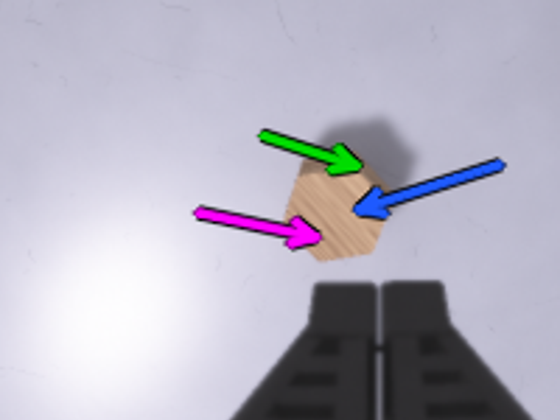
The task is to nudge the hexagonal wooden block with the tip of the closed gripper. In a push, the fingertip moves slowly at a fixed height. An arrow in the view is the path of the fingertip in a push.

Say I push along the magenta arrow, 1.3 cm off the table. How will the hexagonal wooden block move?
It slides, and turns counterclockwise by about 25° (seen from above).
